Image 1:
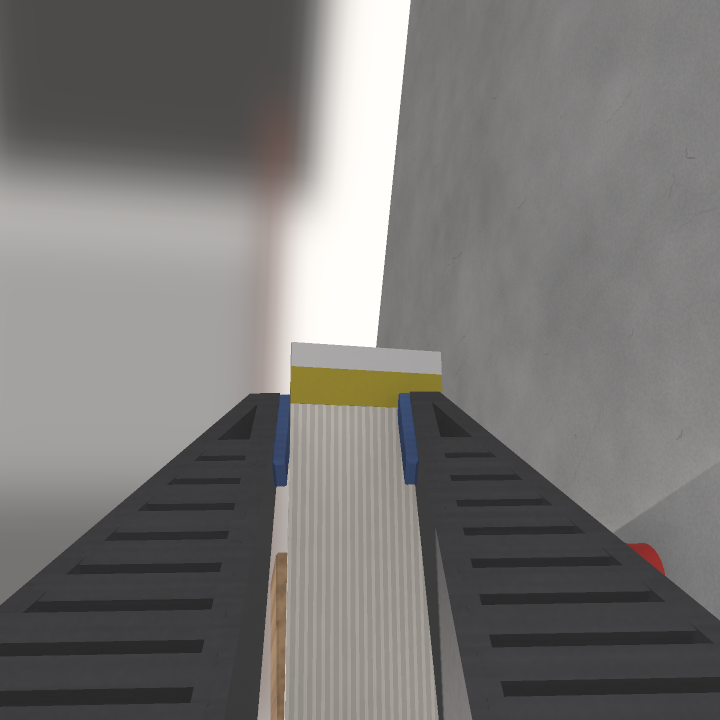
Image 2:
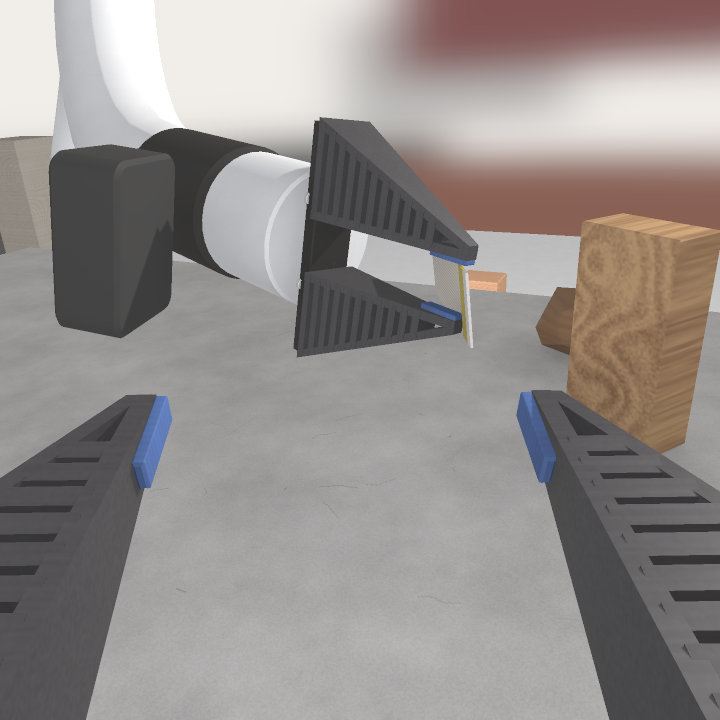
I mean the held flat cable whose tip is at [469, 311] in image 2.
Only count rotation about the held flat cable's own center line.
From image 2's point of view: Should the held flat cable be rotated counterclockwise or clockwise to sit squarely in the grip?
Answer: clockwise
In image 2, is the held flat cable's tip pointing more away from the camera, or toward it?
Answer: toward
